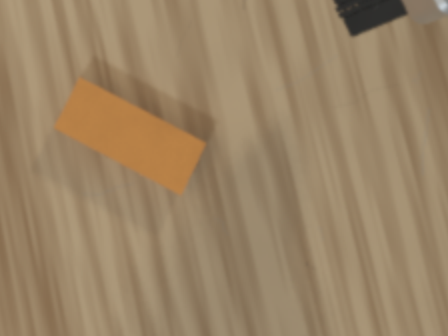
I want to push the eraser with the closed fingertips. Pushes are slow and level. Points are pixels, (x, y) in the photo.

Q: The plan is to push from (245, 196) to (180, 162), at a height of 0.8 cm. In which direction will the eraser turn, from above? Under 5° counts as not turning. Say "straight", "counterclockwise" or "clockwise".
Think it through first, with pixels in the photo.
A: In the photo, it goes mostly left.
The center of mass is at (128, 135).
The push's line passes through the center of mass.
Pushing left, through the center of mass, slides it with almost no turn.
Answer: straight
